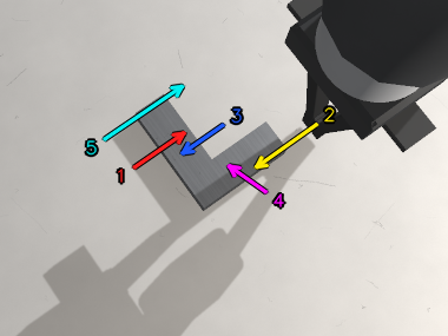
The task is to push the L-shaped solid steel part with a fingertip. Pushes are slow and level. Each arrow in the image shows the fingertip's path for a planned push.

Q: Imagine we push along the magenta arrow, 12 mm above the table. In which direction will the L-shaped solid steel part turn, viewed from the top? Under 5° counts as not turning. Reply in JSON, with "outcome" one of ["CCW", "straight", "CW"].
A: {"outcome": "straight"}
